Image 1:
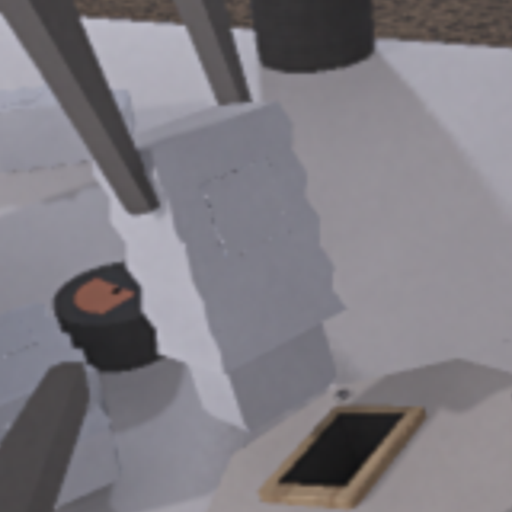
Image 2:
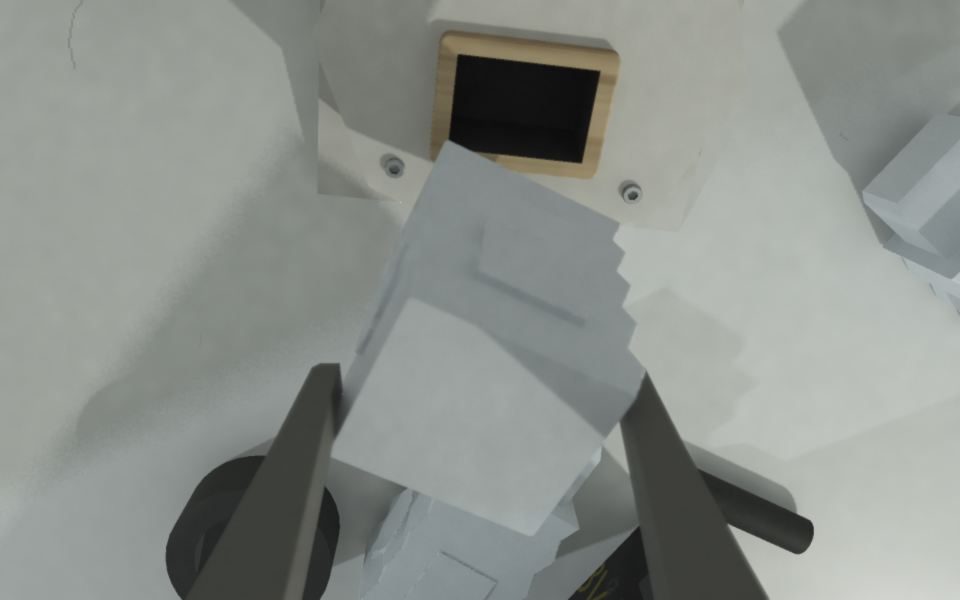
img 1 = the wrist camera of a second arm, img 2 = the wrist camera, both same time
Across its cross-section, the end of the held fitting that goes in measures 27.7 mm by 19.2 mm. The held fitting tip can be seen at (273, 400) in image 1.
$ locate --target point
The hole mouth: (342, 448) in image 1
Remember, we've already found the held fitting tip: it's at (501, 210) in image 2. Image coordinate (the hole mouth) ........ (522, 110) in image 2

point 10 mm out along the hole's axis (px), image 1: (327, 412)
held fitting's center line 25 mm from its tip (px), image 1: (243, 307)
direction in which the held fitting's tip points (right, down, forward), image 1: [0.26, 0.91, 0.31]
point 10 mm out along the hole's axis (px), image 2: (524, 129)
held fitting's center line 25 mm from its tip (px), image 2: (494, 268)
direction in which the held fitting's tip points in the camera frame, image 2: [0.07, -0.51, 0.85]
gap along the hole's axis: 11.8 mm
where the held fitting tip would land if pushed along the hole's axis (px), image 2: (500, 185)
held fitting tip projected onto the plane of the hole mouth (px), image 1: (290, 440)
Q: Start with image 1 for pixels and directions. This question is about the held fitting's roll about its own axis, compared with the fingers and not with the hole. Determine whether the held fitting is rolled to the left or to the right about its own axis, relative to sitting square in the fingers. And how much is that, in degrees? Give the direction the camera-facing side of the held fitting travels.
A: left, 25°
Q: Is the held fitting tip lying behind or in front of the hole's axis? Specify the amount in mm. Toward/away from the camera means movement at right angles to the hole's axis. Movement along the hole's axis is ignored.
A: behind, 14.0 mm
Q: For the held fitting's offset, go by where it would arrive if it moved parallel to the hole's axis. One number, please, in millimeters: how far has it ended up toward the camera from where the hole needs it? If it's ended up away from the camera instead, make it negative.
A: -14.0 mm
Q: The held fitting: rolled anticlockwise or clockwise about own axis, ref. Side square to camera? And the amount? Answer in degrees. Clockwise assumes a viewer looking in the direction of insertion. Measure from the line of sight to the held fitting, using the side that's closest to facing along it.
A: anticlockwise, 27°
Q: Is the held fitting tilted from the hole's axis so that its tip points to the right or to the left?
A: left
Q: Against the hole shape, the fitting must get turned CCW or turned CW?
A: CCW
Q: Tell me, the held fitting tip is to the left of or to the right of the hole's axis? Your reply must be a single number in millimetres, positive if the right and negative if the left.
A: -10.7
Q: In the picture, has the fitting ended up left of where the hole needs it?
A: Yes
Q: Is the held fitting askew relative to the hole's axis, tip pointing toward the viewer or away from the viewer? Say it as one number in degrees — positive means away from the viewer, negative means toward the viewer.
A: -2
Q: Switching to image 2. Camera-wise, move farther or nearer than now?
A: Nearer
